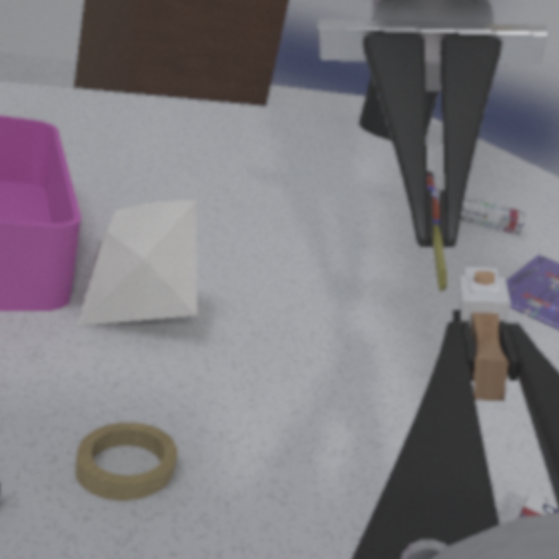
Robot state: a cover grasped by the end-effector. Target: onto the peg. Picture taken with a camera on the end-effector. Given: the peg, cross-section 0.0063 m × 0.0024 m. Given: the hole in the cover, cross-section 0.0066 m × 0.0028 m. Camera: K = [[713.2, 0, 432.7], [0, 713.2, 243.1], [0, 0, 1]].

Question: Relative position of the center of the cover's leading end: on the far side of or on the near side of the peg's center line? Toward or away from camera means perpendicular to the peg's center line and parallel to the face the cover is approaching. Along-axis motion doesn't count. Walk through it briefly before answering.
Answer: Leading end at x=479, y=289, peg at x=442, y=280
Gap along the axis ≈ 0.5 mm
Pushed straight on, it lands at x=479, y=288
Its miss has a component of 15.7 px to the far side
Scale that way ≈ 3.39 px/mm
Offset = 15.7 / 3.39 = 4.6 mm
Answer: Far side
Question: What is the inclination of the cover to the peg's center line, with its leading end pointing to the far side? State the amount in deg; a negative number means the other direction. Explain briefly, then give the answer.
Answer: If it were straight, the cover would be seen about 22° from end-on
It's seen about 22° from end-on
Its tail end leans 22 - 22 = 0°
Answer: 0
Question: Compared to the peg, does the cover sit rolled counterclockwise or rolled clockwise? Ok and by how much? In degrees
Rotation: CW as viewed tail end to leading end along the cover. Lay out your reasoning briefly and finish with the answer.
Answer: Across its leading end, its midline runs from x=463, y=288 to x=495, y=289
Matched to the peg, that would run from x=463, y=288 to x=495, y=289
So it's rolled about 0°
Answer: 0°
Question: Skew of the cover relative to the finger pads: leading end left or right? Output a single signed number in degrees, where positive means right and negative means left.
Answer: 3
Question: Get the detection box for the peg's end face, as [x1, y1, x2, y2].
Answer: [438, 269, 447, 291]
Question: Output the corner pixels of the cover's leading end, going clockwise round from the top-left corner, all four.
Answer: x=464, y=266, x=497, y=267, x=494, y=311, x=462, y=310
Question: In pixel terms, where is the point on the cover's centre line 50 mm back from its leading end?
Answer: x=490, y=377
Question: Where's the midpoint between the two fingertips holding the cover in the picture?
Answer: x=482, y=329
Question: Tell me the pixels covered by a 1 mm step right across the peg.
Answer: 3.6
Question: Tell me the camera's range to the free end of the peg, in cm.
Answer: 19.6 cm
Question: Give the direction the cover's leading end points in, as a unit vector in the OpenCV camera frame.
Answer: [0.02, -0.31, 0.95]
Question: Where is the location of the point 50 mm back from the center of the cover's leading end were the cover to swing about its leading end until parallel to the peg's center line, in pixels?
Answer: x=503, y=374
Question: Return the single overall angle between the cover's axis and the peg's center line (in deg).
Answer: 3°
